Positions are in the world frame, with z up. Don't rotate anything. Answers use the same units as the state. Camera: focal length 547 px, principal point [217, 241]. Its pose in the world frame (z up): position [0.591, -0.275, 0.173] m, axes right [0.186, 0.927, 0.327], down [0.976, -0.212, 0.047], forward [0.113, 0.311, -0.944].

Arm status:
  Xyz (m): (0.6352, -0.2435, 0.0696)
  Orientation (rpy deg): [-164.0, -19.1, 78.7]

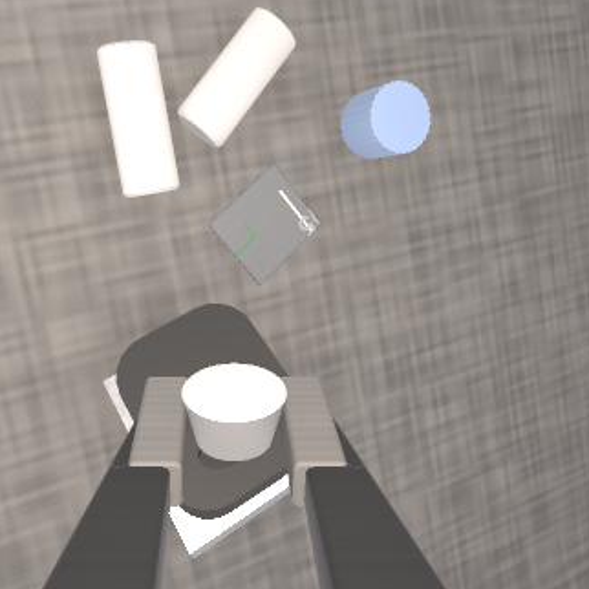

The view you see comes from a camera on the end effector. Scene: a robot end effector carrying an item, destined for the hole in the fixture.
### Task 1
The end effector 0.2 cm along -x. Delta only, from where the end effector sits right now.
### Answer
(-0.0020, 0.0000, 0.0000)
